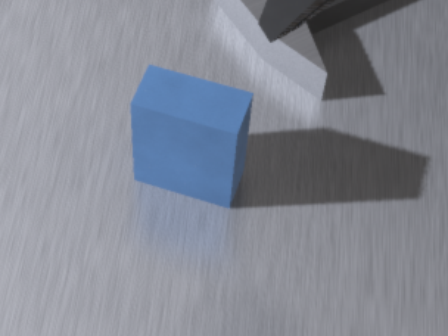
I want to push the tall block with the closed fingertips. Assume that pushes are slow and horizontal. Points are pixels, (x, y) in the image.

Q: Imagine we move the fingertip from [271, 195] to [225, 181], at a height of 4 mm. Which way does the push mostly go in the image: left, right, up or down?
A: left

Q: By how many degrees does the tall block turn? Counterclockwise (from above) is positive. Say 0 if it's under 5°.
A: 0
